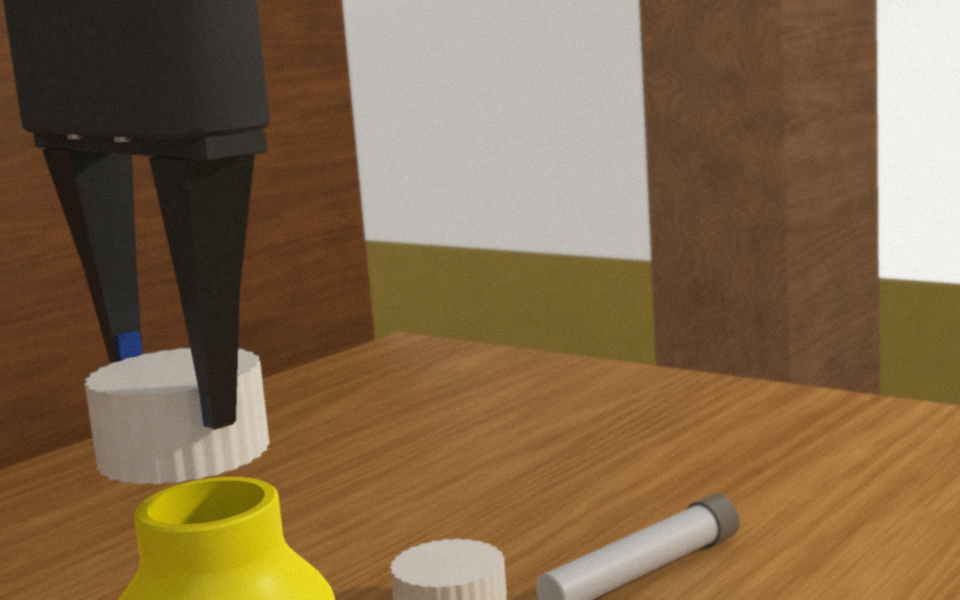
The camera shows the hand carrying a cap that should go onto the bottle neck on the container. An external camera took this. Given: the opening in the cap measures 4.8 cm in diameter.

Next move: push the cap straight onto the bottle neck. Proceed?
Not yet. Move the cap 4.9 mm right and 2.7 mm away from the camera. Then push it straight on.

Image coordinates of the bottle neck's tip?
[206, 501]

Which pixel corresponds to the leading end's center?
[184, 453]

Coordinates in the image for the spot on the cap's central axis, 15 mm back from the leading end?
[178, 408]

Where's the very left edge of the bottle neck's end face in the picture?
[136, 512]

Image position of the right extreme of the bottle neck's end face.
[274, 490]

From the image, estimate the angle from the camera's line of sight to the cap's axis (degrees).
72

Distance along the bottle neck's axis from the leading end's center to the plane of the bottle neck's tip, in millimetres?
18.2 mm

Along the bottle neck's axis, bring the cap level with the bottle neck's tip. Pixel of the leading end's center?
[191, 506]
